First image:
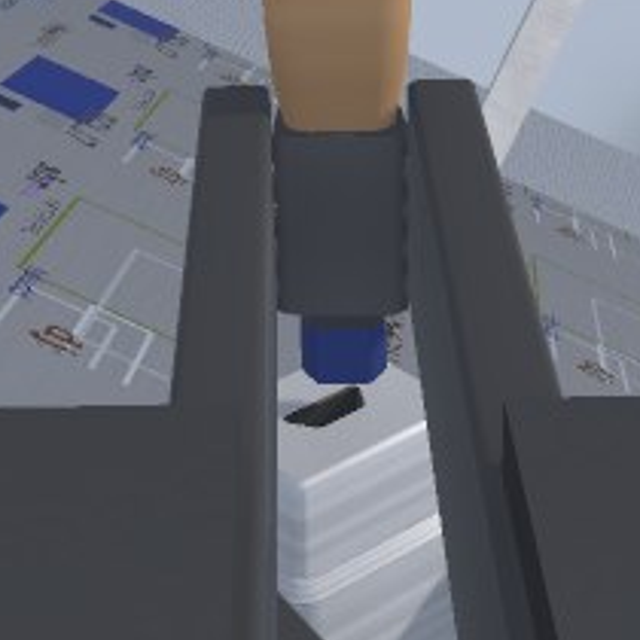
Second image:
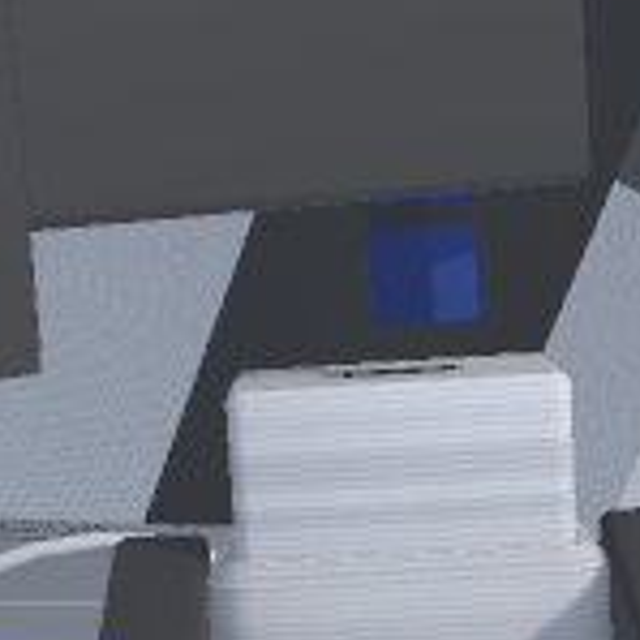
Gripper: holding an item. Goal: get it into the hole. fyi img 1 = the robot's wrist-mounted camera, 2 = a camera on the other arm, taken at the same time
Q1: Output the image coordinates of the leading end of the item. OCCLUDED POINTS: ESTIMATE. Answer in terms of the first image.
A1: [343, 376]

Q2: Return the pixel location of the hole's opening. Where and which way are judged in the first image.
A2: [329, 408]

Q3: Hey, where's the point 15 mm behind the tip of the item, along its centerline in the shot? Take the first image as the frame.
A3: [340, 197]

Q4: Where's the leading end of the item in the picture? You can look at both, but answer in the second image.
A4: [416, 321]

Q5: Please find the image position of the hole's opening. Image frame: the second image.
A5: [393, 371]

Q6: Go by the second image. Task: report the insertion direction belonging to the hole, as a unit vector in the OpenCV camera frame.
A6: [0.07, 0.98, 0.17]

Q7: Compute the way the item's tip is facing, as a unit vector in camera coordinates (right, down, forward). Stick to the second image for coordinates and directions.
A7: [0.08, 0.98, 0.17]

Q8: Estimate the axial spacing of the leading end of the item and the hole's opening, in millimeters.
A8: 2.4

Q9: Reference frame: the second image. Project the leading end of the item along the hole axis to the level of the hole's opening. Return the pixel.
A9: [418, 370]

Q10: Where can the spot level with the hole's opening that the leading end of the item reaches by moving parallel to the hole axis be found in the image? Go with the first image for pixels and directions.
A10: [344, 404]

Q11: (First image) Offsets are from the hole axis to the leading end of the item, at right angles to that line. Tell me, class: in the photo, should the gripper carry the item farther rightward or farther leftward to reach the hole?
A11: It should carry it farther leftward.

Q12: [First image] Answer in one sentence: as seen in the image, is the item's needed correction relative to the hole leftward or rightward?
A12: Its needed correction is leftward.

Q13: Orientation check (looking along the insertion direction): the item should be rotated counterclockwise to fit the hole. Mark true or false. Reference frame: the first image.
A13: True

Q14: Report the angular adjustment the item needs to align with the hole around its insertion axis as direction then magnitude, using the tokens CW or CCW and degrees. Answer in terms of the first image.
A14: CCW 42

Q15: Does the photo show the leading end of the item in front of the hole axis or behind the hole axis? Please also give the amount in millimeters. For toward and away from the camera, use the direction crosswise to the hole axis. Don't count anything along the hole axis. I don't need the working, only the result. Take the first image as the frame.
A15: 0.7 mm behind

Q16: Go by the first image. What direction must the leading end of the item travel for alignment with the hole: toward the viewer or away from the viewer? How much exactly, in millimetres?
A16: 0.7 mm toward

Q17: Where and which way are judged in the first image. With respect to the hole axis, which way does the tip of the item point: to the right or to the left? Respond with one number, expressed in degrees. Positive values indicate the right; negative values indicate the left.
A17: 1
